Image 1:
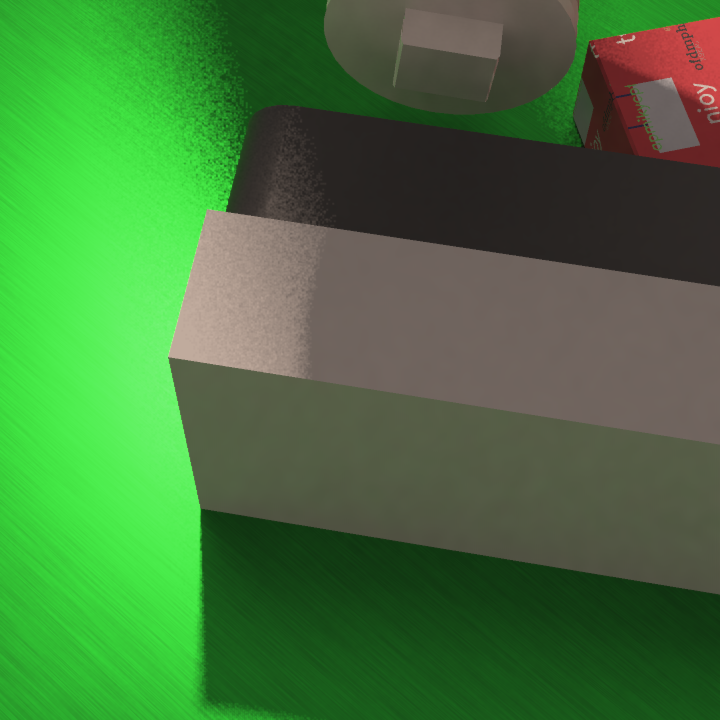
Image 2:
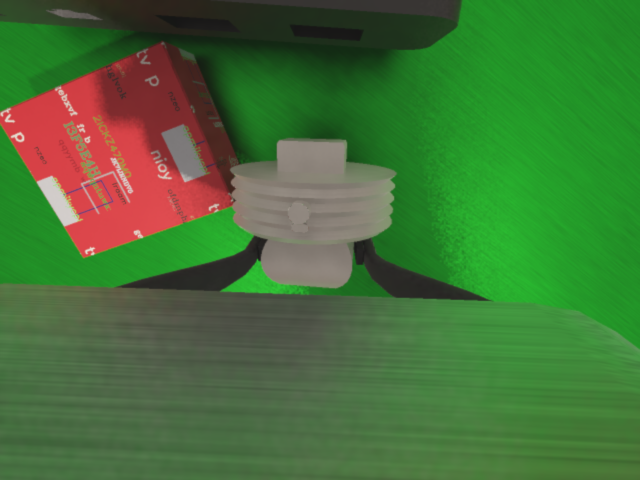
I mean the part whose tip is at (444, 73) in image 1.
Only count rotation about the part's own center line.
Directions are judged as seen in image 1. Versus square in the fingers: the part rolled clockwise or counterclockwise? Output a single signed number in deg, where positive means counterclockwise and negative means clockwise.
-5

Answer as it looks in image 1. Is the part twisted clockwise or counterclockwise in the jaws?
clockwise

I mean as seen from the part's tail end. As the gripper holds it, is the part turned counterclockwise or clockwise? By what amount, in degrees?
5° counterclockwise

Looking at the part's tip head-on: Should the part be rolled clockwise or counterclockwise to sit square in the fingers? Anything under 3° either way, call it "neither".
counterclockwise
